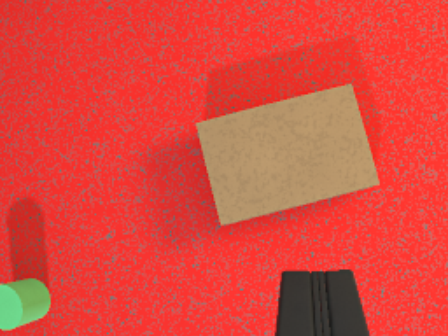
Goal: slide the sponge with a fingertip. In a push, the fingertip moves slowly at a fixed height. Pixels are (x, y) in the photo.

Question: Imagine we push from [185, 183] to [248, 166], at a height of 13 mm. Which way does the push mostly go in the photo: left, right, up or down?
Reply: right

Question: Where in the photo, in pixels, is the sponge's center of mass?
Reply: [287, 155]

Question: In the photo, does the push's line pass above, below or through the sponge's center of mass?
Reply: Through it

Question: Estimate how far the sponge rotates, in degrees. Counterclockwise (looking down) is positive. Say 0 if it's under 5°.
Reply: 0
